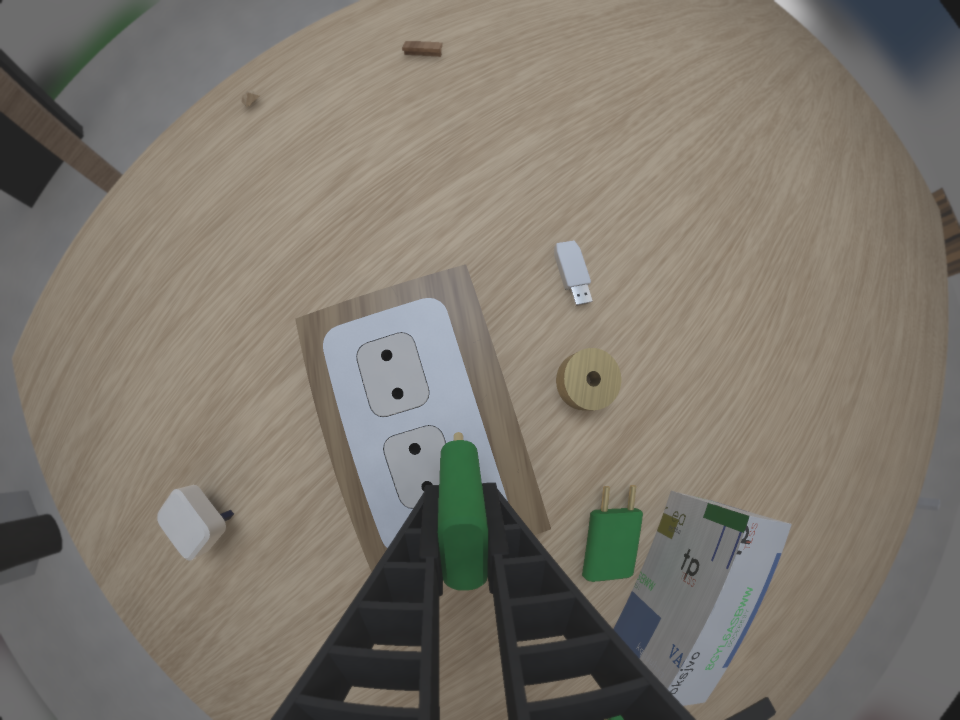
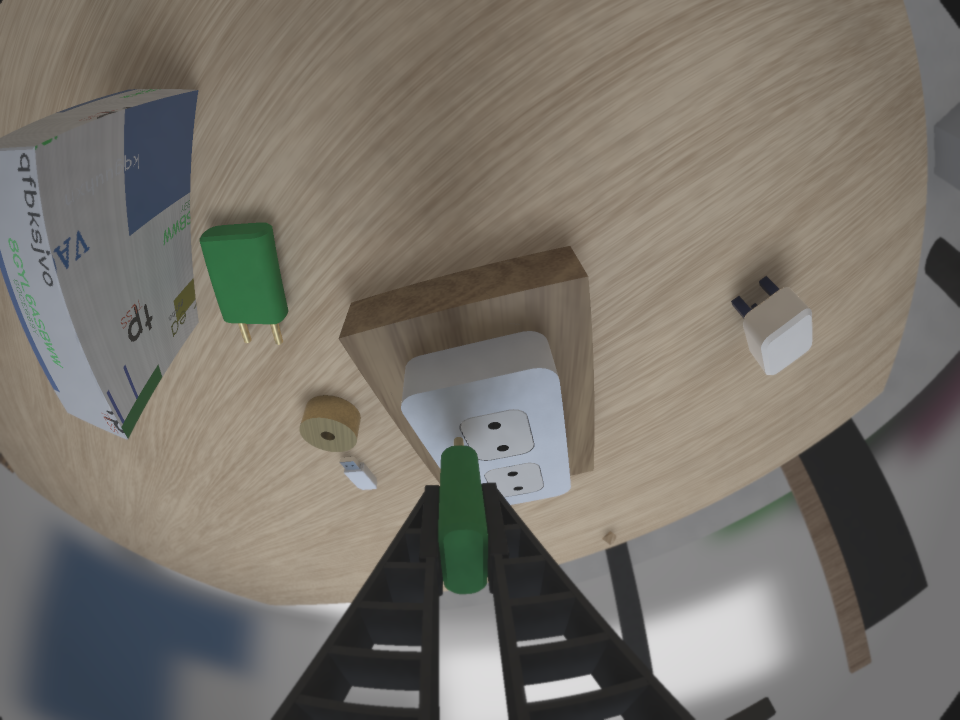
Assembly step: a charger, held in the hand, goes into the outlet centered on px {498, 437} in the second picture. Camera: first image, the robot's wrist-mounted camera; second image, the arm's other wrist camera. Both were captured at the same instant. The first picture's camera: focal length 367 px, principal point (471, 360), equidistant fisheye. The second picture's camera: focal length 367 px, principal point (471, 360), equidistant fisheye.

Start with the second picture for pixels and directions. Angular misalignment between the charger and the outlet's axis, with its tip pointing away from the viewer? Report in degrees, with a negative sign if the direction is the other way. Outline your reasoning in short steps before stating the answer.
If it were straight, the charger would be seen about 59° from end-on
It's seen about 33° from end-on
Its back end leans 59 - 33 = 26° toward the viewer, so its tip points away from the viewer
Final answer: 26

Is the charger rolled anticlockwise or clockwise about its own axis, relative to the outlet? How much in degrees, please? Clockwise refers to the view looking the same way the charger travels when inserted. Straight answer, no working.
Clockwise, 15°

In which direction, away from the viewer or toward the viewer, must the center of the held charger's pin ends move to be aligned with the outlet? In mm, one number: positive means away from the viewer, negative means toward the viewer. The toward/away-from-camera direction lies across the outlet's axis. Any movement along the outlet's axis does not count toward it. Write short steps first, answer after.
Tip at (459, 458), outlet at (498, 437)
Gap along the axis ≈ 6.0 mm
Pushed straight in, it lands at (459, 447)
Its miss has a component of 6.9 px away from the viewer
Scale that way ≈ 1.2 px/mm
Offset = 6.9 / 1.2 = 5.8 mm
Final answer: -5.8

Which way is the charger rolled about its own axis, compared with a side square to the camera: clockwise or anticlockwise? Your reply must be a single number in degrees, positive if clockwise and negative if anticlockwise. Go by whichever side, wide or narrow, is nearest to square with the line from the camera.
0

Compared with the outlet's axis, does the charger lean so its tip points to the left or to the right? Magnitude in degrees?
Left, 2°

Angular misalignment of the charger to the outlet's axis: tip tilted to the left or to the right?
Left

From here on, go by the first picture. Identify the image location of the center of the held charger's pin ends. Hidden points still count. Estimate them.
(459, 454)

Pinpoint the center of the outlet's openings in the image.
(421, 467)

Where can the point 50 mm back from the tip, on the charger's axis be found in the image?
(462, 532)

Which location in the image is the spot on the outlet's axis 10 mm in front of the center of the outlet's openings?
(419, 471)

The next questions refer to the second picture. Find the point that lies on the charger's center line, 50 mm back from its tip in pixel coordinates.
(463, 536)

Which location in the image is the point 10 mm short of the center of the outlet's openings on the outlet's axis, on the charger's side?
(500, 456)

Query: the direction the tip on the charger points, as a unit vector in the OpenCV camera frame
[-0.05, -0.31, 0.95]

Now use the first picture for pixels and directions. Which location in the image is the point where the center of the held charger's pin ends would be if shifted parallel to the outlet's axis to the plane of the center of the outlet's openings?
(458, 452)
